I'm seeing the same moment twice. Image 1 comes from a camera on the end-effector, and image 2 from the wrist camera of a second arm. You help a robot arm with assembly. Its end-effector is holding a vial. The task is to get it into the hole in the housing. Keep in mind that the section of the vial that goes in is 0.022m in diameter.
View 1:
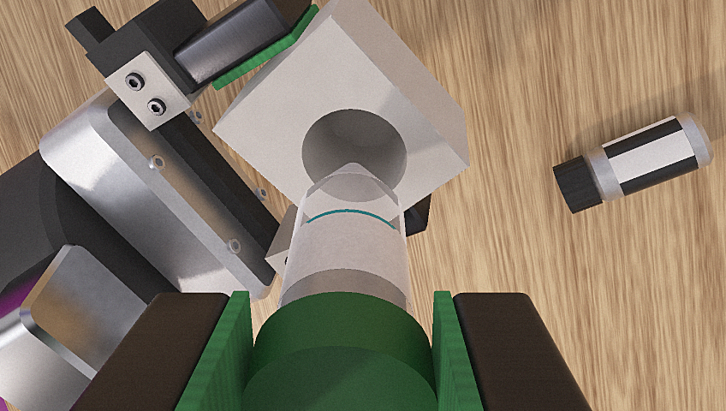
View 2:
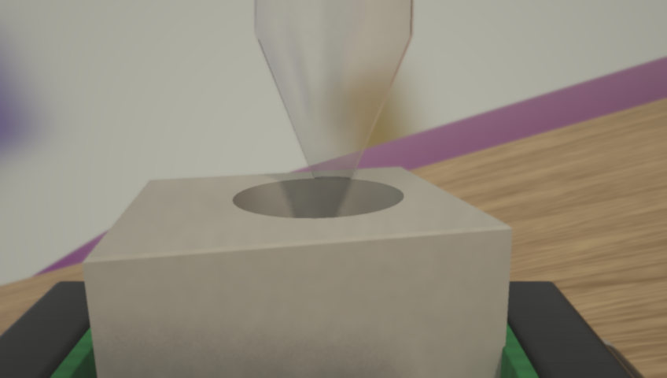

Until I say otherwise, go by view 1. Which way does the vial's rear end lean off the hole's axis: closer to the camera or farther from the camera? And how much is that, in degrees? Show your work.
Tip at (353, 172)
50 mm back along its center line: (344, 326)
If it were straight, that would be at (316, 331)
The difference has a component of 9.6 px closer to the camera
At about 4.36 px/mm, that's 9.6 / 4.36 = 2.2 mm
Its rear end leans asin(2.2 / 50) = 3° that way, so its tip points farther from the camera
=> 3° closer
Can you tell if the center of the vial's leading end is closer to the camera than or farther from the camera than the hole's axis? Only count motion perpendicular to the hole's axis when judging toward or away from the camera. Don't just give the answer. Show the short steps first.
View 1: tip at (353, 172), hole at (354, 158)
View 2: tip at (332, 178), hole at (318, 194)
Let g be the gap along the axis, d the offset away from view 1's camera, and s the offset to the right in view 1
s ≈ 0.6 mm
In view 1 it looks 3.4 mm out along the axis: 0.5 g + 0.87 d = 3.4
In view 2 it looks 2.4 mm out along the axis: 0.97 g - 0.17 d + 0.16 s = 2.4
Solving: g = 2.8 mm, d = 2.3 mm
=> Farther
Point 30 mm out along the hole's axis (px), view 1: (335, 234)
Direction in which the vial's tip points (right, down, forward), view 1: [0.01, -0.54, 0.84]
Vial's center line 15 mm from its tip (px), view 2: (333, 72)
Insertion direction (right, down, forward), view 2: [0.02, 0.98, 0.22]
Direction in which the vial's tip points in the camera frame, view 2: [-0.01, 0.99, 0.13]
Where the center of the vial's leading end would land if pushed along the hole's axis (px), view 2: (332, 196)
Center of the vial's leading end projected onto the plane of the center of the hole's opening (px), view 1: (354, 167)
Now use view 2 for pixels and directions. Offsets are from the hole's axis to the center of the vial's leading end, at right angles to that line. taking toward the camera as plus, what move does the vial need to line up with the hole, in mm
-1.2 mm
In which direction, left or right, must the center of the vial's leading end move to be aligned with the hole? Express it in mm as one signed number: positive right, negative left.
-2.1
